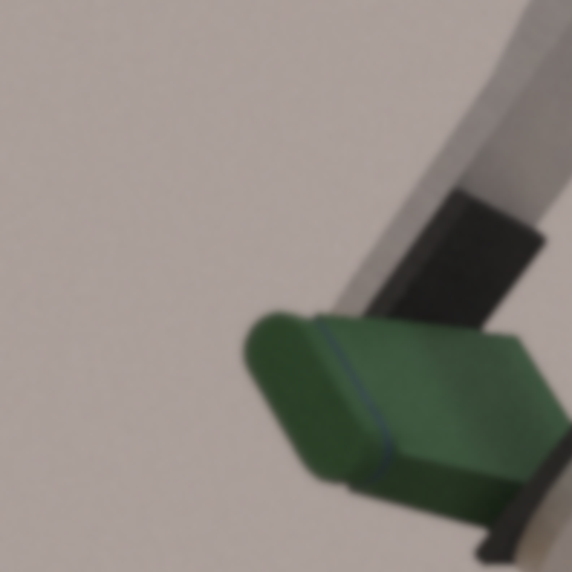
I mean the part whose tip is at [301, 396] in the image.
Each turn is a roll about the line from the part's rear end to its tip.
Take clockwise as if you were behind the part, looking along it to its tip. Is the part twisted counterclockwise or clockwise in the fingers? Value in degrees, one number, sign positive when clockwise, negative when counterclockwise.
-18
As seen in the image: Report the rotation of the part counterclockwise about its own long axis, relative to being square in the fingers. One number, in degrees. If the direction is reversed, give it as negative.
-18
